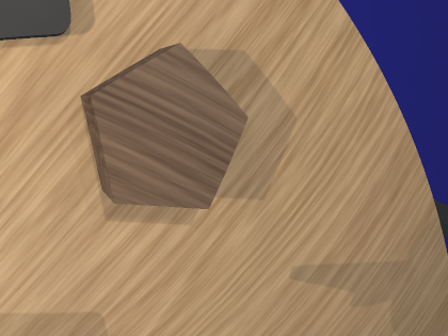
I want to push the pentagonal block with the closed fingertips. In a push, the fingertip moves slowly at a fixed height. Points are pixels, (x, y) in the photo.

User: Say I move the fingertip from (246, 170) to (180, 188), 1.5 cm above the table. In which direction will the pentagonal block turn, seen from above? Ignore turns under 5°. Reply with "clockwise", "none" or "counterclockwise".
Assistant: clockwise

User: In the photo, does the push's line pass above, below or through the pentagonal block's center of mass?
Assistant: Below it

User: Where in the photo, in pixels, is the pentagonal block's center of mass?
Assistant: (163, 131)

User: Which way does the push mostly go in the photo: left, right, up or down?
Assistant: left
